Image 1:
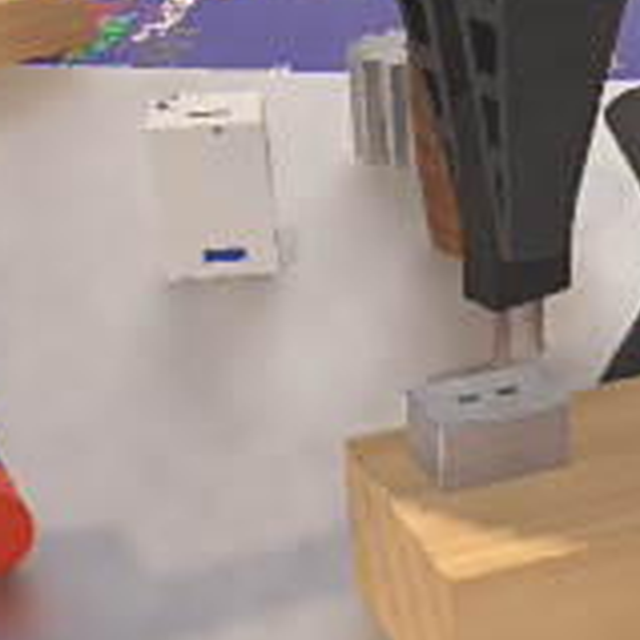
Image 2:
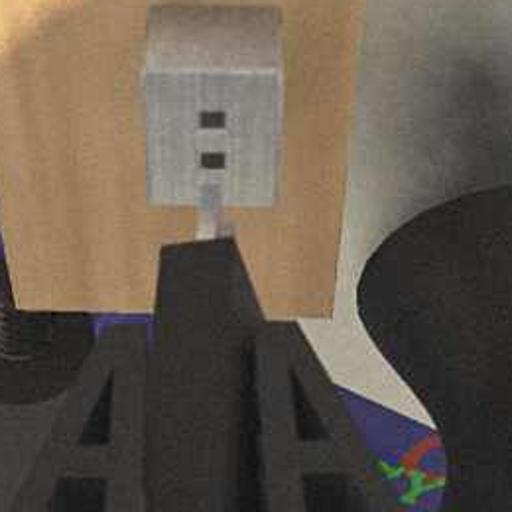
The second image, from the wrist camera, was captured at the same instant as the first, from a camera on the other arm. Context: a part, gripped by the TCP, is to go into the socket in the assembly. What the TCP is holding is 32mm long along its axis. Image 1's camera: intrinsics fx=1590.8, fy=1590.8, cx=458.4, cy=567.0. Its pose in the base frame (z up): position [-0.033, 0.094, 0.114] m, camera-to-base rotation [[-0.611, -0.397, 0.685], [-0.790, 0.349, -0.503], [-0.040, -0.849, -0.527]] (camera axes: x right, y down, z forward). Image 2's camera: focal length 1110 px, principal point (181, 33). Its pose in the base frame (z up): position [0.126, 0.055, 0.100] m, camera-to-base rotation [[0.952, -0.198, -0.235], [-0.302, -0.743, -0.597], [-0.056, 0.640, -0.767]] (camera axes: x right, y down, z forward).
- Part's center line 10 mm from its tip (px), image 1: (517, 278)
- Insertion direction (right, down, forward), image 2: [0.06, -0.64, 0.77]
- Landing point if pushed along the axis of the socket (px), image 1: (519, 383)
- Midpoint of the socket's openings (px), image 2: (212, 143)
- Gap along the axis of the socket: 4 mm
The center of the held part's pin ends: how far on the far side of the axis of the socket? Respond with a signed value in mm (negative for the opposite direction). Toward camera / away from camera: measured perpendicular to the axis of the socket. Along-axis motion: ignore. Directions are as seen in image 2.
5
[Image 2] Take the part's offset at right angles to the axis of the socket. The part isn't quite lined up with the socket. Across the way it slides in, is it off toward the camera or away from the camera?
away
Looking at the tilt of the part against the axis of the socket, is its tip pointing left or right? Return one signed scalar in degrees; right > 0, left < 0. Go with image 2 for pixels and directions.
1
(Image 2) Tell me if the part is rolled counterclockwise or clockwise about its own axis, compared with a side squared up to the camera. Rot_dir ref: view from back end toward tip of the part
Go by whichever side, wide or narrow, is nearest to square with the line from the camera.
Counterclockwise
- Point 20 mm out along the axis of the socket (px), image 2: (202, 335)
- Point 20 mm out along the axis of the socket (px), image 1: (481, 233)
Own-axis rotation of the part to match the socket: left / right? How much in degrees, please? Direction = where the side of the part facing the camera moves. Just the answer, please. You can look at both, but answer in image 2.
Right, 14°
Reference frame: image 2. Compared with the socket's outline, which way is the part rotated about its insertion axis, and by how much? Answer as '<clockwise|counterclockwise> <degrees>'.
counterclockwise 14
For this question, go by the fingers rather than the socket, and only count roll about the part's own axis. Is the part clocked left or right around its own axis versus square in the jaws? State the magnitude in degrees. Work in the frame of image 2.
Left, 14°
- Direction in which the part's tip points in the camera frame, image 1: [0.04, 0.84, 0.54]
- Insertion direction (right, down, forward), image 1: [0.04, 0.85, 0.53]
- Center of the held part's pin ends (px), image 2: (219, 209)
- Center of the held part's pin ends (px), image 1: (519, 356)
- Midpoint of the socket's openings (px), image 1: (487, 393)
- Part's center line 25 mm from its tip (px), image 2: (204, 475)
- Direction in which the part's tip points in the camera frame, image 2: [0.07, -0.63, 0.77]
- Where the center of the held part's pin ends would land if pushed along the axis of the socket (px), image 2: (220, 178)
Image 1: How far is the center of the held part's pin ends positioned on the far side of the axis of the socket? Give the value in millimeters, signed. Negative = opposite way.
2
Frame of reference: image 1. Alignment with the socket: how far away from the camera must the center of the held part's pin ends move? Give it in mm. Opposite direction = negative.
-2
